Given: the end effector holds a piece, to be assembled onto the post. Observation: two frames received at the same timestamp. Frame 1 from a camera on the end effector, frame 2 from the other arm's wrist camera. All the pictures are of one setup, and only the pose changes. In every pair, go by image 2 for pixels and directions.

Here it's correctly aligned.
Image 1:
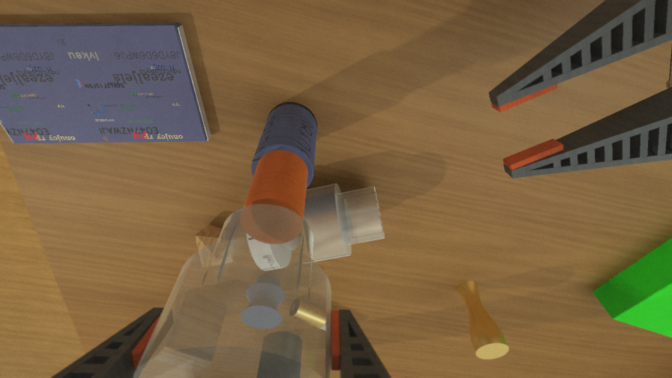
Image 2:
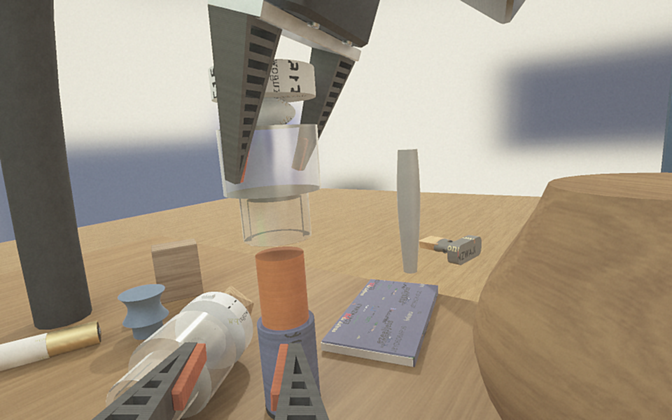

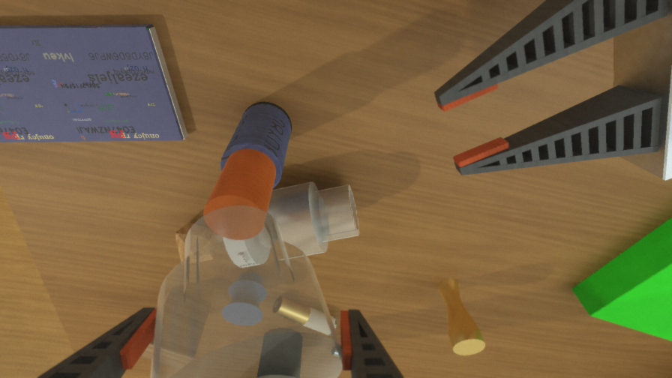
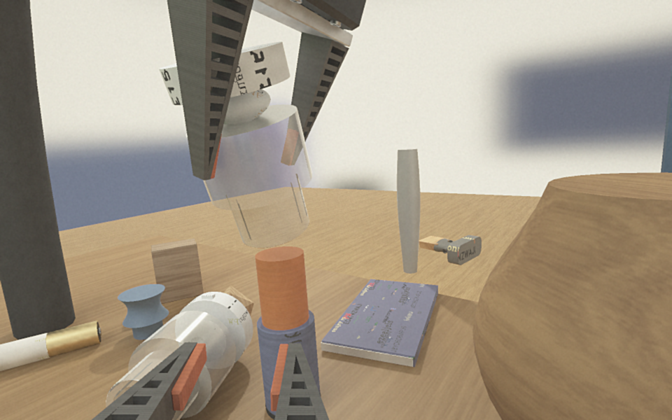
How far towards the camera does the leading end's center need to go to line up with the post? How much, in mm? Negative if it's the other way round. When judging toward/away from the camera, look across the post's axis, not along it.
-4
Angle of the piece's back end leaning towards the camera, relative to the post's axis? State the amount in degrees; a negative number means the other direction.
15.4
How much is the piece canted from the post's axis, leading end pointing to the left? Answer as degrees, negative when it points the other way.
-10.1
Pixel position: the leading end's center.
(275, 228)
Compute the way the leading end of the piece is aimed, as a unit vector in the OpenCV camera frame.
[0.18, 0.87, 0.46]
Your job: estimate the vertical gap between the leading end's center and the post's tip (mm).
15 mm

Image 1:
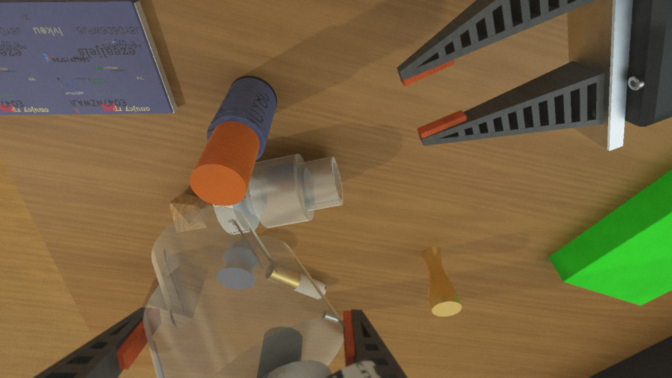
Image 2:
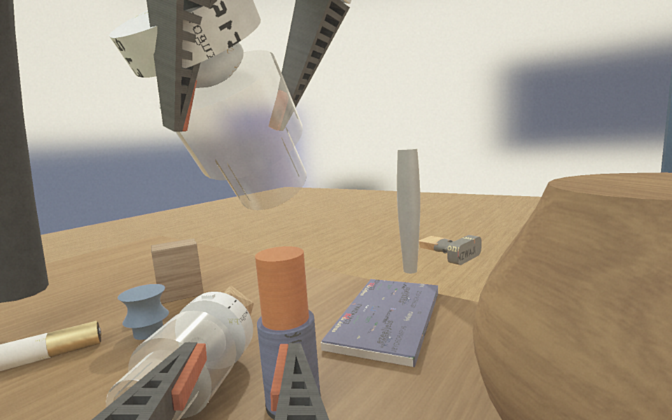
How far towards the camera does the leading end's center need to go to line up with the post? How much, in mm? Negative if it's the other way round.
-6
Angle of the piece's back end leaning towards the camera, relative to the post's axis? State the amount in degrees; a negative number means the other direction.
28.8
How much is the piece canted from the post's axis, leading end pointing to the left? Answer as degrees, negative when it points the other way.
-18.6
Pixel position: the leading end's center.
(273, 185)
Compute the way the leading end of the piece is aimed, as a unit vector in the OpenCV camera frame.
[0.28, 0.70, 0.65]
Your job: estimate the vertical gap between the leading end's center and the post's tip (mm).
37 mm

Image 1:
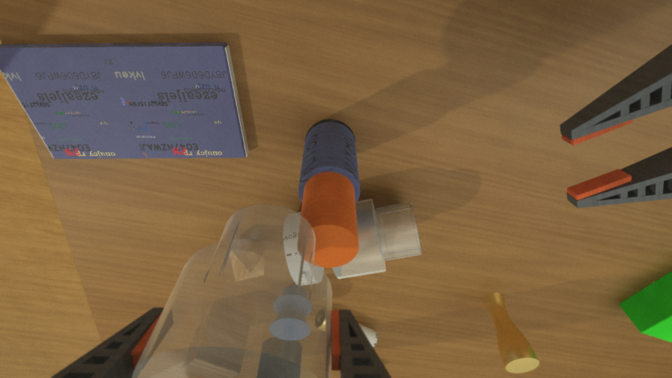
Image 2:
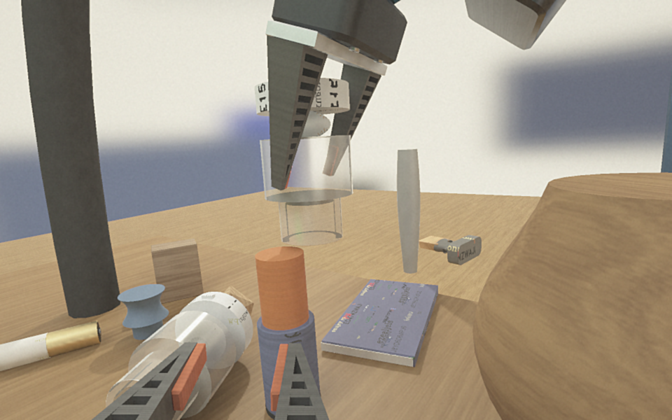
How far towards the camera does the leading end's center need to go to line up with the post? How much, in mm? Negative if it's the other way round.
15
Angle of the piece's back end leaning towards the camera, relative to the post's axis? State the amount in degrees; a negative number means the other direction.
-0.8
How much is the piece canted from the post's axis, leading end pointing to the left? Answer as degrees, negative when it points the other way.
0.4
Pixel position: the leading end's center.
(312, 237)
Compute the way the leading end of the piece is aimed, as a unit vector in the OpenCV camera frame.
[0.06, 0.98, 0.17]
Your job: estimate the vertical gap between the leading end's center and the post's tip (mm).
3 mm
